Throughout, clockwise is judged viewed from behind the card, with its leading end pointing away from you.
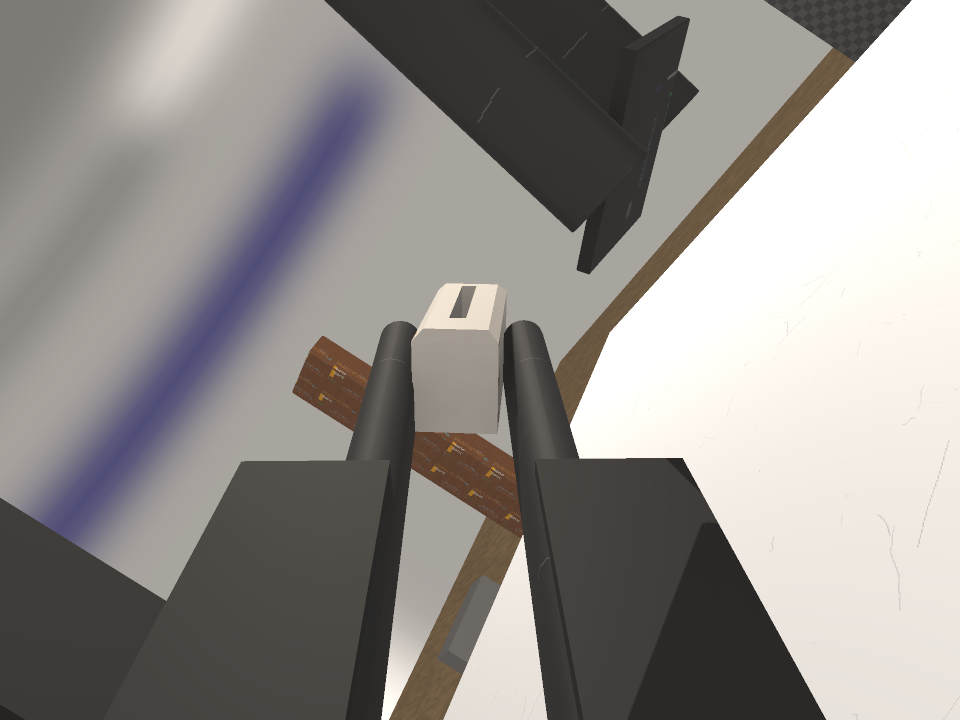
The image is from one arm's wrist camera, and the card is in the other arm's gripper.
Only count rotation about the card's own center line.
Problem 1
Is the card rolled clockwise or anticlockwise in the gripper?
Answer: clockwise
